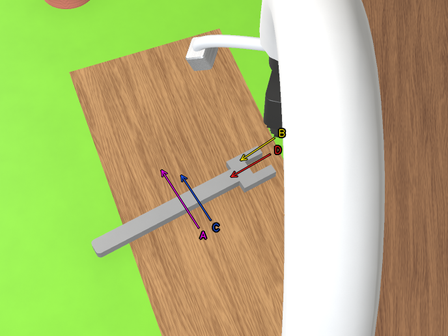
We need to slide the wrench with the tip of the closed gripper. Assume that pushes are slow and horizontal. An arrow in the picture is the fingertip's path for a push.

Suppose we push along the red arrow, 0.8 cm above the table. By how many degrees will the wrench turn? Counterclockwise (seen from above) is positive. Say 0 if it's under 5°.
0

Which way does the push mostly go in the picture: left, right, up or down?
left

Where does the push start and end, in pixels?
From (270, 154) to (231, 176)
